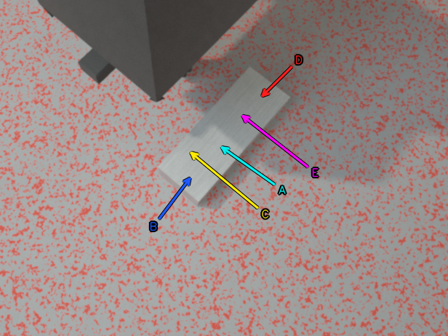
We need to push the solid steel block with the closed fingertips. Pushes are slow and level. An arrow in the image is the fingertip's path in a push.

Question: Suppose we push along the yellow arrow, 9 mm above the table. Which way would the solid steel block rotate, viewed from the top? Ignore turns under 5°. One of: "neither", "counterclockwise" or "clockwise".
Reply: clockwise
